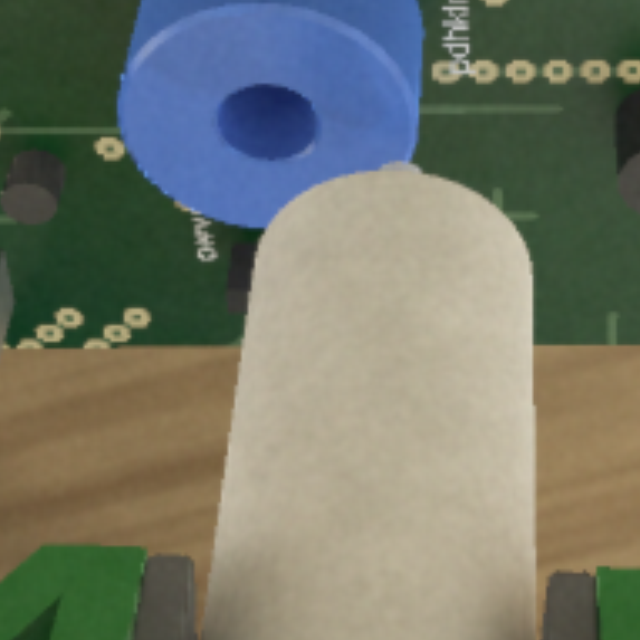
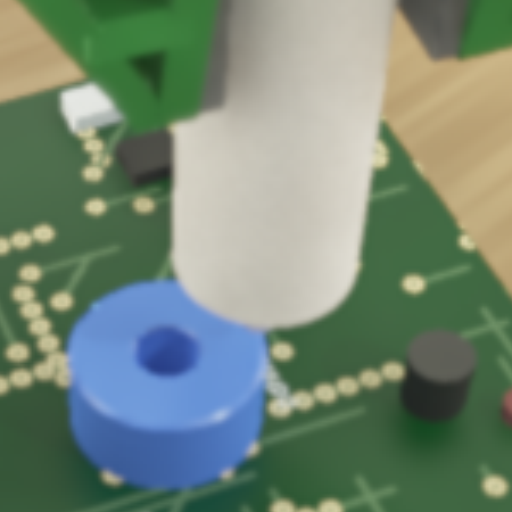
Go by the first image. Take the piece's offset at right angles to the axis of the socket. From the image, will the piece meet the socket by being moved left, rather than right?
Yes
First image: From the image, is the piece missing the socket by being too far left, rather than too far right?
No
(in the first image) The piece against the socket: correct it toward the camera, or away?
toward the camera
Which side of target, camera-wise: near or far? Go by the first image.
Far.
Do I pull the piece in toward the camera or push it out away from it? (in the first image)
Pull it in toward the camera, 0.8 mm.
